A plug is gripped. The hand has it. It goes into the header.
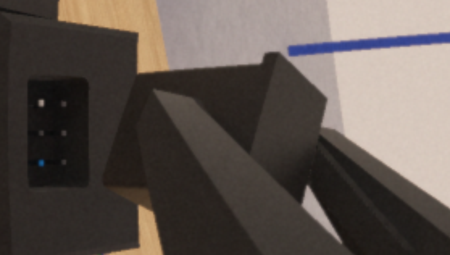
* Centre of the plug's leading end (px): (145, 143)
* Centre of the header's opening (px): (59, 132)
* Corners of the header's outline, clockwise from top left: (27, 72), (89, 77), (89, 188), (28, 192)
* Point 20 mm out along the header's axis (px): (156, 130)
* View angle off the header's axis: 38 deg
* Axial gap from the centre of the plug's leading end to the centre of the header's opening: 15.9 mm
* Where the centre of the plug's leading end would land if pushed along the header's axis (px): (70, 143)
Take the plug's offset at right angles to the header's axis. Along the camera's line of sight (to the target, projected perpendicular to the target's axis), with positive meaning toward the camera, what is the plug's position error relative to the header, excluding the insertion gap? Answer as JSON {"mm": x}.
{"mm": -2.1}
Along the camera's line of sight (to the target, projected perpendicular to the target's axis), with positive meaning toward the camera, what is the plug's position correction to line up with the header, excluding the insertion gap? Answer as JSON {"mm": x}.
{"mm": 2.1}
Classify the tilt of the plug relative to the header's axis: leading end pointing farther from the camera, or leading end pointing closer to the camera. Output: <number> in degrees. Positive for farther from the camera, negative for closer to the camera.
1
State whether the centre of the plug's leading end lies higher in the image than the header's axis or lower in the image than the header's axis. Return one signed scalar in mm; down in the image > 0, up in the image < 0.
1.5
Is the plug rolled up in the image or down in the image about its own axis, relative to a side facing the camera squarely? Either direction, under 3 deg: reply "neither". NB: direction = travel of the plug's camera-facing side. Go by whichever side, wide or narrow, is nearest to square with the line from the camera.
Up
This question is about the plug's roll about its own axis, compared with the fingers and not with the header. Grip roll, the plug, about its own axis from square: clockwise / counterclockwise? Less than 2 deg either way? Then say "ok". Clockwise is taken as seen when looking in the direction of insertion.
Clockwise
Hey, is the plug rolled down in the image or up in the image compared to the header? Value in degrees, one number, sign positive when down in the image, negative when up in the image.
-24
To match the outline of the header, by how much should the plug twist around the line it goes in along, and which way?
Anticlockwise, 24°.
